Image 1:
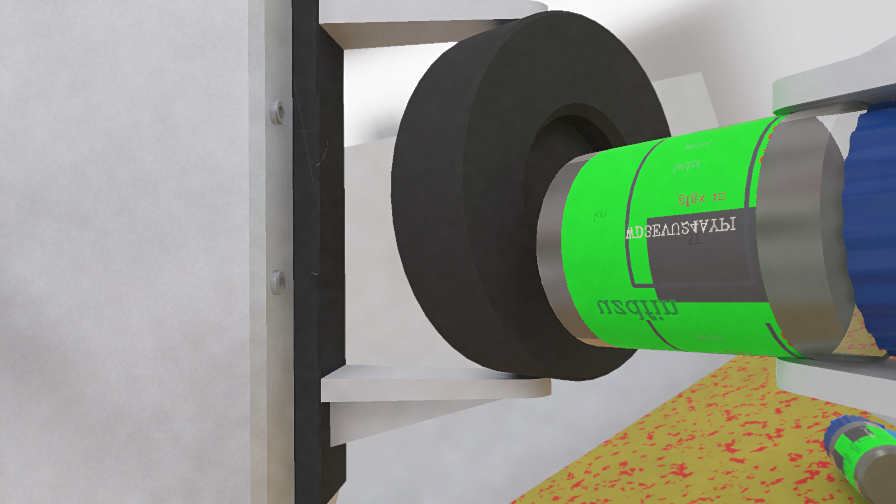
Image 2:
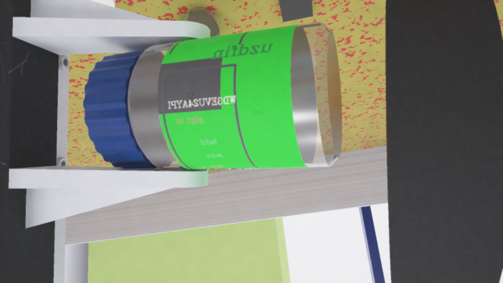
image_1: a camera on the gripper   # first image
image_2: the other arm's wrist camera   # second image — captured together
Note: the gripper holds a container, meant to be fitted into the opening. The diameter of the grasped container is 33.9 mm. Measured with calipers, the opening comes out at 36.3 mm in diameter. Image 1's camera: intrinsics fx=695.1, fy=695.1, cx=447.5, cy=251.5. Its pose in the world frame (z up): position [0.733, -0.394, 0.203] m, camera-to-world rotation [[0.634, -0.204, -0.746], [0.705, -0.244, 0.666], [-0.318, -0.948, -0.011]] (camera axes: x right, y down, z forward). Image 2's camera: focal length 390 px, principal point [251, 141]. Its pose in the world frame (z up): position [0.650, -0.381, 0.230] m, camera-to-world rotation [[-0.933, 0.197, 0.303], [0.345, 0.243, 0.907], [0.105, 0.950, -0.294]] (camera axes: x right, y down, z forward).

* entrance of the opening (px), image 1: [587, 201]
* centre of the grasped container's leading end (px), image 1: [592, 250]
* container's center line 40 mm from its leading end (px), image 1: [832, 233]
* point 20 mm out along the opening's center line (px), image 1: [677, 192]
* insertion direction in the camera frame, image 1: [-0.68, 0.03, 0.73]
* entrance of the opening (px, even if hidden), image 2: [390, 138]
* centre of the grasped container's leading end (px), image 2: [335, 94]
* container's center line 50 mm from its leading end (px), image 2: [151, 109]
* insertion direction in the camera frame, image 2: [0.94, -0.02, -0.35]
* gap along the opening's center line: 11.7 mm
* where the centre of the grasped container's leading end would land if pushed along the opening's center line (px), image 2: [388, 91]
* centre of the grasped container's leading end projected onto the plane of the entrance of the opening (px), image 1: [541, 251]
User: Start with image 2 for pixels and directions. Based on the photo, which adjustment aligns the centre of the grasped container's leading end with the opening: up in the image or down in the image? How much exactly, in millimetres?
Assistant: down, 11.3 mm
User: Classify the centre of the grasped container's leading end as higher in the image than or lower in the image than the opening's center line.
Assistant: higher
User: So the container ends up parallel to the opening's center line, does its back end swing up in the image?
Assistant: yes
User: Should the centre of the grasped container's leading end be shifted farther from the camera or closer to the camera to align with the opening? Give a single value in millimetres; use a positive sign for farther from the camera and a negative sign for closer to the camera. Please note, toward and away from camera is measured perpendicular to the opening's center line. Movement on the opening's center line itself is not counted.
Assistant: +14.5
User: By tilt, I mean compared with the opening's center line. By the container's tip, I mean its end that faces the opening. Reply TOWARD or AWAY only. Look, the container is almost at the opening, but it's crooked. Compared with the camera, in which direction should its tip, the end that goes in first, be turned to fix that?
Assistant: TOWARD
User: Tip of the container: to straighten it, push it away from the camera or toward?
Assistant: Toward
